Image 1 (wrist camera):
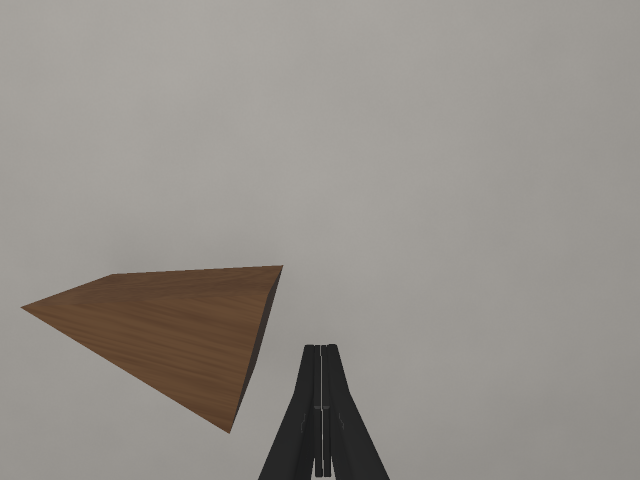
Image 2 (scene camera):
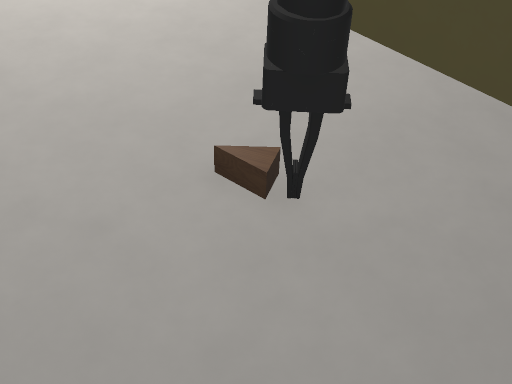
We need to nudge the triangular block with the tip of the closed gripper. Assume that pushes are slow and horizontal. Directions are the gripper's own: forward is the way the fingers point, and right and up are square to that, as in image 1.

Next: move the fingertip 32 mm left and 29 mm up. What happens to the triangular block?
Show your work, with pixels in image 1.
The push goes from (321, 370) to (238, 302).
In image 1, it goes mostly left.
The center of mass is at (199, 321). Projected to the push's height, it's at (208, 312).
The push's line passes above the center of mass.
Pushing left, above the center of mass, turns it counterclockwise.
Answer: It slides, and turns counterclockwise by about 15° (seen from above).

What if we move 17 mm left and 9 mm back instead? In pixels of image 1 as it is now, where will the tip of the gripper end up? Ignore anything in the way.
(274, 386)

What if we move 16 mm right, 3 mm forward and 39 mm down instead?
(360, 449)

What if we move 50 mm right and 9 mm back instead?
(457, 382)
